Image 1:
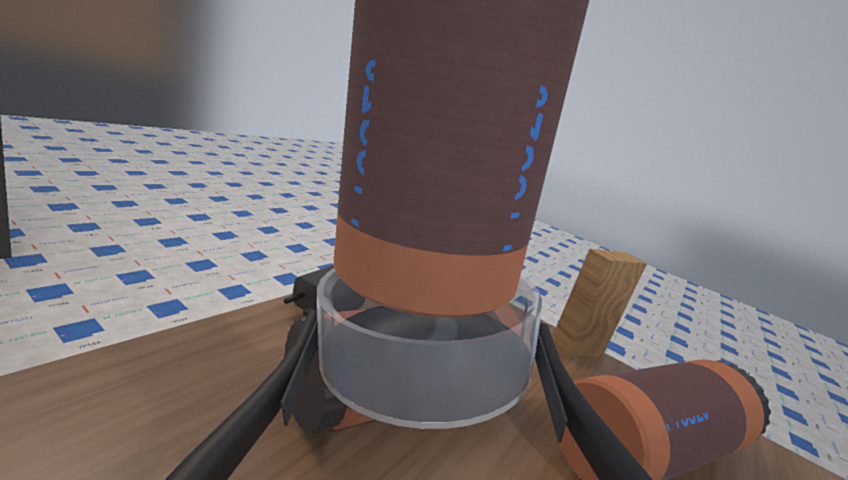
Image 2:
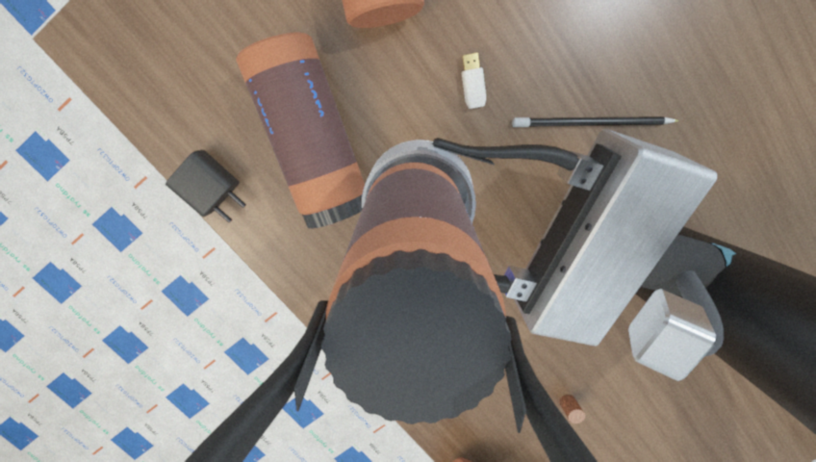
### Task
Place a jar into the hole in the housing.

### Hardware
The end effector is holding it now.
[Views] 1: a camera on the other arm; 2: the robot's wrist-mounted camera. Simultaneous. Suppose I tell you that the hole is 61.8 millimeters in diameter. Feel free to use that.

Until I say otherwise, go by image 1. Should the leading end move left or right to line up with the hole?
right
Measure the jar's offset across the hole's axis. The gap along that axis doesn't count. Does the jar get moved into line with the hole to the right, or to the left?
right
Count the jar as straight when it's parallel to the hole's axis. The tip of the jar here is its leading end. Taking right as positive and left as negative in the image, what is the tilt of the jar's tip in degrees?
-6°
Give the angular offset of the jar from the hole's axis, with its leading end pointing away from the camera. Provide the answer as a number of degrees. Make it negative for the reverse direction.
+2
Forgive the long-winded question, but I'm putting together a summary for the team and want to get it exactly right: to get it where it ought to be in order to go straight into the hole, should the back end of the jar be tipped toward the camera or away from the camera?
Away
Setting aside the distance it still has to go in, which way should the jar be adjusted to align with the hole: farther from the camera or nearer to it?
Nearer
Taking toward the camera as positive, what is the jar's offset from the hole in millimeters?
-2.2 mm
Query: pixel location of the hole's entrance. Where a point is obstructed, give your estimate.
(429, 285)
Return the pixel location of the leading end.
(424, 273)
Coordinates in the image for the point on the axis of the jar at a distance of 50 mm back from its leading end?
(451, 112)
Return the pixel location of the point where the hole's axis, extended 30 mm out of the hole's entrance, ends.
(434, 192)
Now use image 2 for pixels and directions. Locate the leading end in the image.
(413, 209)
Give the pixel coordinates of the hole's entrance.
(418, 206)
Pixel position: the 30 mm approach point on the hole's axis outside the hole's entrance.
(415, 227)
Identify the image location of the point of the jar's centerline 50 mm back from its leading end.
(414, 240)
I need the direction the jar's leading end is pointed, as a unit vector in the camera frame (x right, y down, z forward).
[0.01, -0.36, 0.93]
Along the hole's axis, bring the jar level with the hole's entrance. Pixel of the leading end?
(413, 207)
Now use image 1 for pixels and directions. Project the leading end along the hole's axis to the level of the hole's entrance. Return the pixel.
(424, 282)
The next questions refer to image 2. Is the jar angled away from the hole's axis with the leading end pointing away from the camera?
yes
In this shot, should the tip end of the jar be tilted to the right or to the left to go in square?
It should be tilted to the right.
